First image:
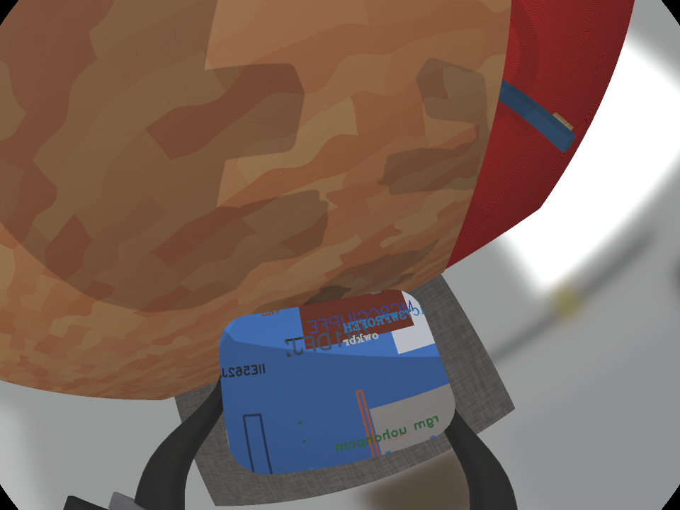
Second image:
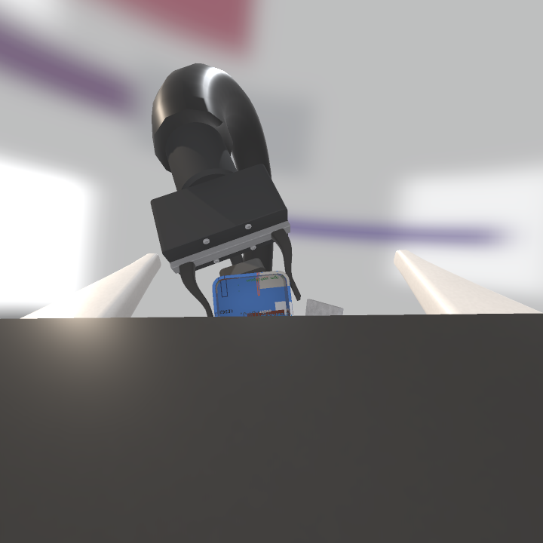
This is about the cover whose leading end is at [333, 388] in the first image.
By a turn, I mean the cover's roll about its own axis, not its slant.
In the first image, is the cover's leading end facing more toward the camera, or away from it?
away

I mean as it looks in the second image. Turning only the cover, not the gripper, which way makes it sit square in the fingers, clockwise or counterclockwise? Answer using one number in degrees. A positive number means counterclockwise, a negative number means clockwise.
15

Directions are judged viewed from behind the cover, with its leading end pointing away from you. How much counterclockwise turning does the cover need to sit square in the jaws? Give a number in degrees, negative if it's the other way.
-15
